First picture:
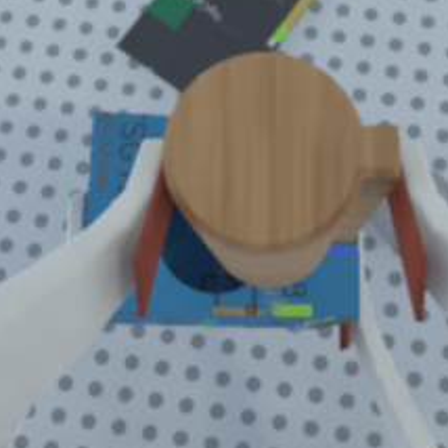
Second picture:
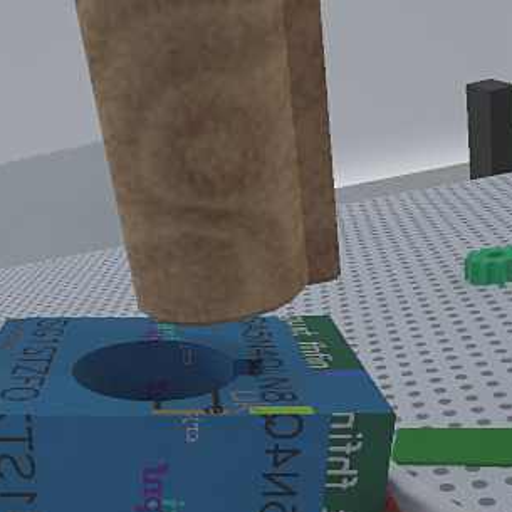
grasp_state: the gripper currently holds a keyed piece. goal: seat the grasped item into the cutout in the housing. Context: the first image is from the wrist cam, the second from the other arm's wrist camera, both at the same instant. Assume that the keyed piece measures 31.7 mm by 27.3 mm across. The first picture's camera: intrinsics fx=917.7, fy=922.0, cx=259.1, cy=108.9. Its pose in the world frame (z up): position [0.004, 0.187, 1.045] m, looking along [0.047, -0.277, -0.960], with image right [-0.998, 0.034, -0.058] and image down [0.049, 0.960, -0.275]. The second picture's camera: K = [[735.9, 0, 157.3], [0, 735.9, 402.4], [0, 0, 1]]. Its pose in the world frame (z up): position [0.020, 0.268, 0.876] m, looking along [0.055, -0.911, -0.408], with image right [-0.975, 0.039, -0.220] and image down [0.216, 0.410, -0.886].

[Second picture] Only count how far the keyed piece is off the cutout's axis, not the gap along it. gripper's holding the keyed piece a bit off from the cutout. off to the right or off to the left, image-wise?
to the right
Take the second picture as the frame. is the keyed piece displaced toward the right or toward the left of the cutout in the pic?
toward the right
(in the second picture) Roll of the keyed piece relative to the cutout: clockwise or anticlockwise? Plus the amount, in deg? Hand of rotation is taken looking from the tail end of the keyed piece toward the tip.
Anticlockwise, 0.4°
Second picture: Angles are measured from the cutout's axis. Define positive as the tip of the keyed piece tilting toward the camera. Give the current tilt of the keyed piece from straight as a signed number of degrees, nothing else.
-3.2
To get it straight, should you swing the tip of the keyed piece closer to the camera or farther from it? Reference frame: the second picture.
closer
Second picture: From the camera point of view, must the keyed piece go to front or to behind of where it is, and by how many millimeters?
To front, 0.8 mm
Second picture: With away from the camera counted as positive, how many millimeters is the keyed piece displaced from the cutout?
0.8 mm
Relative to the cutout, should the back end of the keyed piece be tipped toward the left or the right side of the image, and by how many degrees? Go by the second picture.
Toward the right side, 9.8 degrees
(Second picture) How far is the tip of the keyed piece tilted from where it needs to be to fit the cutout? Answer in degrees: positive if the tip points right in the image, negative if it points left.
+9.8°
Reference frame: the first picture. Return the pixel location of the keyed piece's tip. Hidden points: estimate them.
(270, 225)
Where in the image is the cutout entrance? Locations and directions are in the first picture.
(216, 234)
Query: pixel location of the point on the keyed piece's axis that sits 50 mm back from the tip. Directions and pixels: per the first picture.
(267, 190)
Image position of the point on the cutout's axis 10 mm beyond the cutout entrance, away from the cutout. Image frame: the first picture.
(220, 227)
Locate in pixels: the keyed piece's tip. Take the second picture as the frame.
(222, 295)
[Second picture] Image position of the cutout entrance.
(155, 367)
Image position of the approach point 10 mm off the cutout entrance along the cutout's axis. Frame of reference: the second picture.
(154, 309)
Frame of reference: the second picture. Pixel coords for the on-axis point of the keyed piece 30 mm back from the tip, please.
(192, 94)
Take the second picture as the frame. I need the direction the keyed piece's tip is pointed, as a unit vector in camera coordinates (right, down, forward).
[0.18, 0.88, 0.44]
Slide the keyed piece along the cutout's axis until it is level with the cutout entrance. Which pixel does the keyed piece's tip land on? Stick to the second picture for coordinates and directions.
(220, 366)
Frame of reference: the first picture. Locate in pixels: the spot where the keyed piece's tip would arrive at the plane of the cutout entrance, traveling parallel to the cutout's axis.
(262, 233)
